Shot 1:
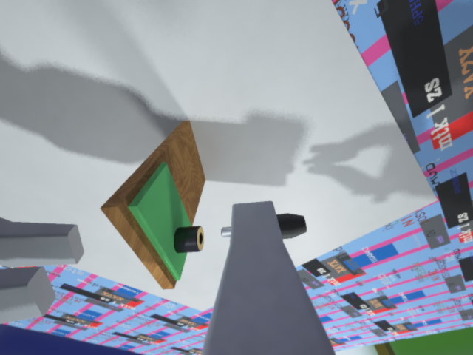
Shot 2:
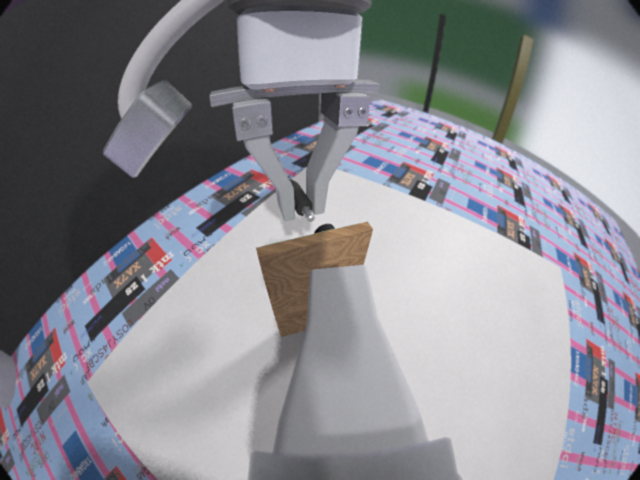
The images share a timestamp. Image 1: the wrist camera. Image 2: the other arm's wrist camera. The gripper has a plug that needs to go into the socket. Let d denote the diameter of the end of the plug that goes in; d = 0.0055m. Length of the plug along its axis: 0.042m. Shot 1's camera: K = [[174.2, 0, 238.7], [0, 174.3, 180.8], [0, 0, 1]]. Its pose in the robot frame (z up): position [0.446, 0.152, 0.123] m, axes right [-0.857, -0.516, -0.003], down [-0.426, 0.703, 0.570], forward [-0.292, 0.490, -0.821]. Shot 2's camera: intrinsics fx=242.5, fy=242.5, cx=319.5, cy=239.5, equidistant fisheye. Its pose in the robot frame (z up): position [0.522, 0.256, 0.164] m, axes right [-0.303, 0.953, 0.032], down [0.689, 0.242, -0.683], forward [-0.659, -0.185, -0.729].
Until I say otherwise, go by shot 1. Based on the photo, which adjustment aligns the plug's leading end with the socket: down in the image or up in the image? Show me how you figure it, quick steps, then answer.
Leading end at (221, 232), socket at (200, 238)
Gap along the axis ≈ 12.2 mm
Pushed straight in, it lands at (199, 234)
Its miss has a component of 4.1 px up in the image
Scale that way ≈ 1.96 px/mm
Offset = 4.1 / 1.96 = 2.1 mm
Answer: Down
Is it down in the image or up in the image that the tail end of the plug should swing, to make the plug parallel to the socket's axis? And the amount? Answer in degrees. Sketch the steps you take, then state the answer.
Leading end at (221, 232)
30 mm back along its center line: (280, 226)
If it were straight, that would be at (279, 228)
The difference has a component of 1.9 px up in the image
At about 2.07 px/mm, that's 1.9 / 2.07 = 0.9 mm
Its tail end leans asin(0.9 / 30) = 2° that way, so its leading end points down in the image
Answer: Down, 2°
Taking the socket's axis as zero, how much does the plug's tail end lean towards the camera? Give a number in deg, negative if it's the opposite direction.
6
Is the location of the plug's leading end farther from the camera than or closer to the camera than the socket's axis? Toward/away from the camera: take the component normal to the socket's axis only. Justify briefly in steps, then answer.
Shot 1: leading end at (221, 232), socket at (200, 238)
Shot 2: leading end at (311, 219), socket at (324, 231)
Let g be the gap along the axis, d the offset away from shot 1's camera, and s the offset downward in shot 1
s ≈ -2.1 mm
In shot 1 it looks 10.9 mm out along the axis: 0.96 g + 0.29 d = 10.9
In shot 2 it looks 10.2 mm out along the axis: 0.76 g - 0.57 d + 0.32 s = 10.2
Solving: g = 12.2 mm, d = -2.8 mm
Answer: Closer
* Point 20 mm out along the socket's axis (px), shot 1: (237, 235)
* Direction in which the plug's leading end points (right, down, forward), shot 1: [-0.98, 0.15, 0.16]
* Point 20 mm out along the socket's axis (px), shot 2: (313, 210)
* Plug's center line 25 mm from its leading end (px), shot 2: (296, 196)
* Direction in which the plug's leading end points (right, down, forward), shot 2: [0.44, 0.69, -0.57]
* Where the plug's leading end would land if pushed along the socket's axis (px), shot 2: (318, 232)
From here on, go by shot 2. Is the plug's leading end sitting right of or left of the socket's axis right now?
Left
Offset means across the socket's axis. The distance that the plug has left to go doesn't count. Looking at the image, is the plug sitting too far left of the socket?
Yes
